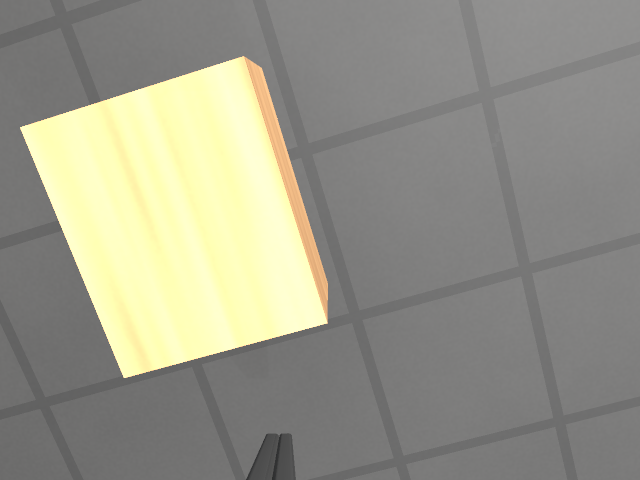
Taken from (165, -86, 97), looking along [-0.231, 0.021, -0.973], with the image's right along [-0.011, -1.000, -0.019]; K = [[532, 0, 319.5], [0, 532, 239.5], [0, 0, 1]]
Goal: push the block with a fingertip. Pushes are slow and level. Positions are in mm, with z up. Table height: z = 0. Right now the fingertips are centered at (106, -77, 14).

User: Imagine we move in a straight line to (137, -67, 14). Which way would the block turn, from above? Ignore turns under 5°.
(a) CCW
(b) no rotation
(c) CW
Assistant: b

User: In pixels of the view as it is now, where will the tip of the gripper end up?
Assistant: (215, 285)

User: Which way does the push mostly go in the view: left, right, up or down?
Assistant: up
